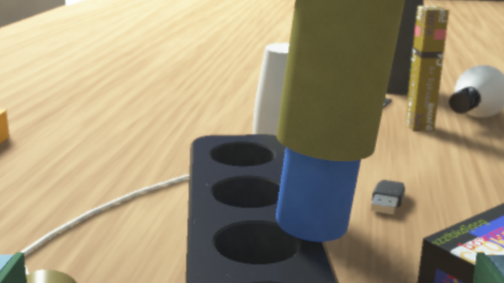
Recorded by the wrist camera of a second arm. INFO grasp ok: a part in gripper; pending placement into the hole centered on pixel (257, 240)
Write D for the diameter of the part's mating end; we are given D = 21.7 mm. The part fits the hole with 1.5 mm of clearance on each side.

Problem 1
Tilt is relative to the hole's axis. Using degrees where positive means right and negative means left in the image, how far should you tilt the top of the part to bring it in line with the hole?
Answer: -5.7°

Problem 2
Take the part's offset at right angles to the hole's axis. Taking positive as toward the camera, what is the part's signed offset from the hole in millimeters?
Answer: -7.7 mm

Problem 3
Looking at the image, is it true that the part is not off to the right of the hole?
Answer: No

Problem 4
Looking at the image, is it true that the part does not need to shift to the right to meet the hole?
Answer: Yes

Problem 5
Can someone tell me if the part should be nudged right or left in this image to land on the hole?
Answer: It should be nudged left.
